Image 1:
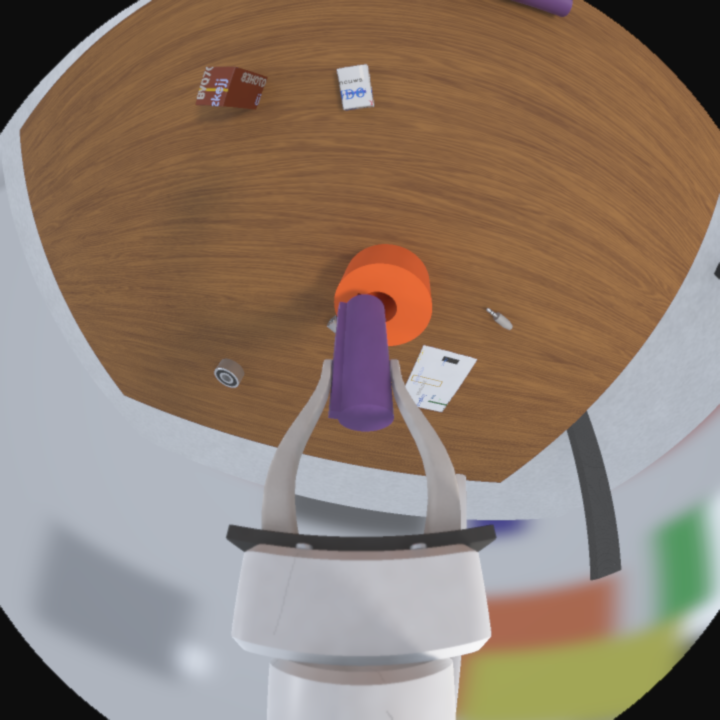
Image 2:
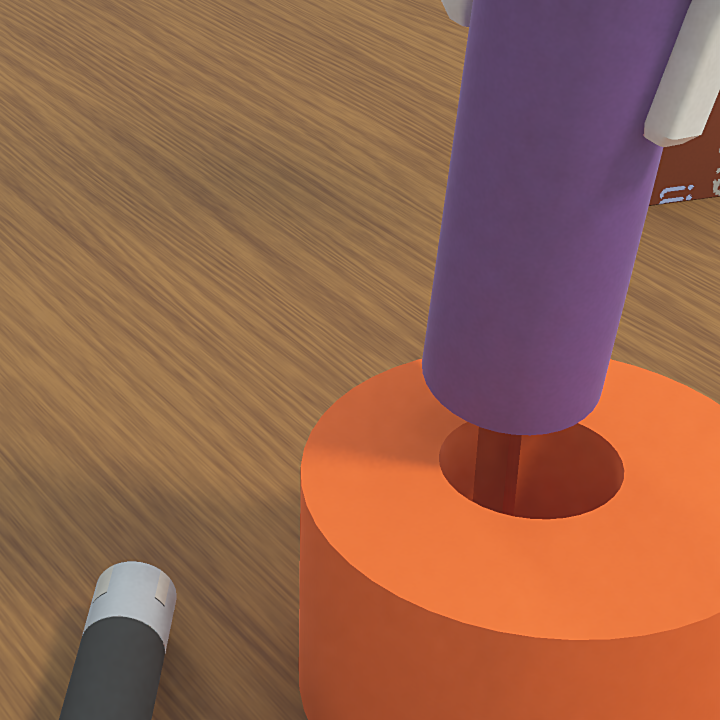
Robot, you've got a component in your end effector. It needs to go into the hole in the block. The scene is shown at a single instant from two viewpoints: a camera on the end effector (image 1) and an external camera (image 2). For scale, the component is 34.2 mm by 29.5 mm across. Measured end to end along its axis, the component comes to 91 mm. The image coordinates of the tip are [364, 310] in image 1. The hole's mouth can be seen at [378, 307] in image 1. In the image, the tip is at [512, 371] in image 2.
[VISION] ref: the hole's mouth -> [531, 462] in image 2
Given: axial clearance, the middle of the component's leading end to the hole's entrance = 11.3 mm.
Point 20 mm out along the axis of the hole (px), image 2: [542, 356]
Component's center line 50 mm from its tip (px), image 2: [564, 105]

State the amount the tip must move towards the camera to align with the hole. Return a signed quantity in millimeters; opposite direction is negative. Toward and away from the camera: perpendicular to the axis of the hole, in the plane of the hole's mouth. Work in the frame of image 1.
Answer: -2.2

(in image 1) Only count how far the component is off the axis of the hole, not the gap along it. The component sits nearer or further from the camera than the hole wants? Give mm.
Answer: Nearer, 2.2 mm.
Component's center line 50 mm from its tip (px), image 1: [365, 360]

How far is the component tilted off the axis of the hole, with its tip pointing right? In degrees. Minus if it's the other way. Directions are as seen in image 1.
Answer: -10

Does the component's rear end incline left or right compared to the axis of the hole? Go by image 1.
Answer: Right
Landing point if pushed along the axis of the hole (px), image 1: [366, 302]

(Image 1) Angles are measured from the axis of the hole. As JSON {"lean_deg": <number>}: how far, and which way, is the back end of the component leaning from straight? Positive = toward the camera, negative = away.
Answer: {"lean_deg": -3}

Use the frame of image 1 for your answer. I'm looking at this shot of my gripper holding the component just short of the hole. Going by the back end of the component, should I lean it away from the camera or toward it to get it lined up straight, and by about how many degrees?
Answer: Toward the camera, 3°

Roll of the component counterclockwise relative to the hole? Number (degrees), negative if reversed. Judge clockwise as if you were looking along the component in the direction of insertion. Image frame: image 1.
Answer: 13
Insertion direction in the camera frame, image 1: [0.16, -0.72, 0.68]
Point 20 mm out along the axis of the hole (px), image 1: [375, 322]
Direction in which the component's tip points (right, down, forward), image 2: [-0.08, 0.75, 0.66]
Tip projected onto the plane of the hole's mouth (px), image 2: [506, 429]

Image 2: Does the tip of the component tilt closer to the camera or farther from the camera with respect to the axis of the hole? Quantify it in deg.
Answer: Farther, 9°

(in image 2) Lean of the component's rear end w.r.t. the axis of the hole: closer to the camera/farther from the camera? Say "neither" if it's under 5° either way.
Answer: Closer
